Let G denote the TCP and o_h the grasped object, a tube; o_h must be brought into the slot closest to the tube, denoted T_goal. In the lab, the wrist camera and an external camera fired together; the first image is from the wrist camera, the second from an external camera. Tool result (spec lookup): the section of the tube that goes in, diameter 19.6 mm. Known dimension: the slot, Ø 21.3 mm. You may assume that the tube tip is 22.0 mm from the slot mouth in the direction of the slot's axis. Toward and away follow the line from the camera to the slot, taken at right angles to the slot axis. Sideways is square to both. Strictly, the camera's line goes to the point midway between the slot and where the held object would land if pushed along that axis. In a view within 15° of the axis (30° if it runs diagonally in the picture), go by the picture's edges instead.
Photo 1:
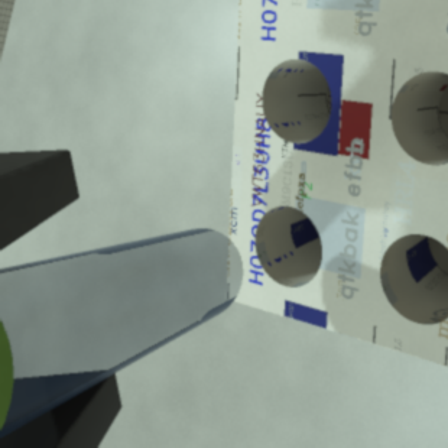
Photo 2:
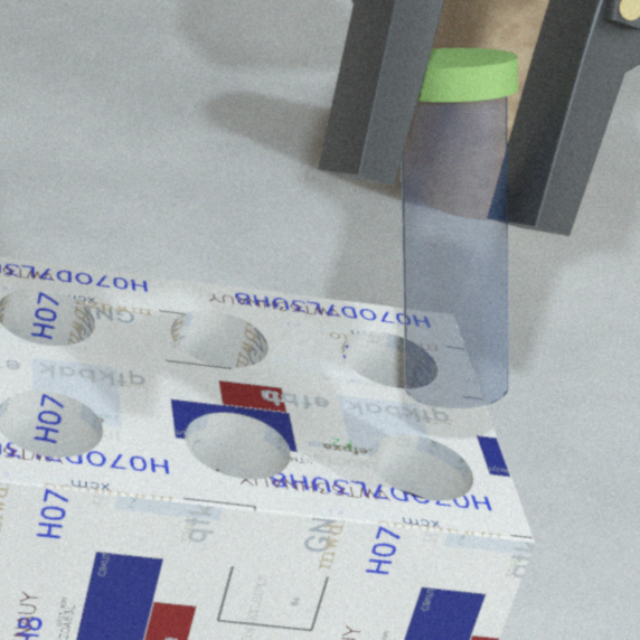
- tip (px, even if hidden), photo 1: (201, 273)
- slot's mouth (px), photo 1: (287, 246)
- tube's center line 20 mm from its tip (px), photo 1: (142, 294)
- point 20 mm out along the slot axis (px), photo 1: (227, 274)
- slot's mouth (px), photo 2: (421, 466)
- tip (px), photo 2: (456, 393)
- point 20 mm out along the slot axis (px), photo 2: (447, 385)
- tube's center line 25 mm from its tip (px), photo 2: (455, 267)
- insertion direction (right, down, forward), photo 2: [-0.18, 0.85, 0.50]
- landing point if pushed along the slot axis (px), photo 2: (427, 483)
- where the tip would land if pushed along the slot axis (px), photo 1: (270, 243)
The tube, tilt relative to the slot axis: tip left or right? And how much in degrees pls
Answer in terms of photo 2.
17 degrees right
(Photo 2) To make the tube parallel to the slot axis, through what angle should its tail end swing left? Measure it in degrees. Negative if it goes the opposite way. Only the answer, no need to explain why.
-17
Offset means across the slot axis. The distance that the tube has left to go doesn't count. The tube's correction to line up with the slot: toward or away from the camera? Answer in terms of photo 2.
Away
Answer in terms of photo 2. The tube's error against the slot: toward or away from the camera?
Toward
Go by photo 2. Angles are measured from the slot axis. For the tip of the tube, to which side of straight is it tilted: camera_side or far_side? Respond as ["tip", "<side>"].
["tip", "camera_side"]
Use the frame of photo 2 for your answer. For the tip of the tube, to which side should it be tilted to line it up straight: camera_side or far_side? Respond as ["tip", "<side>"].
["tip", "far_side"]
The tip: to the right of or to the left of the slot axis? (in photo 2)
right
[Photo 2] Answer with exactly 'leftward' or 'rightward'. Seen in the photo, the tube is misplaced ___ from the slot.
rightward
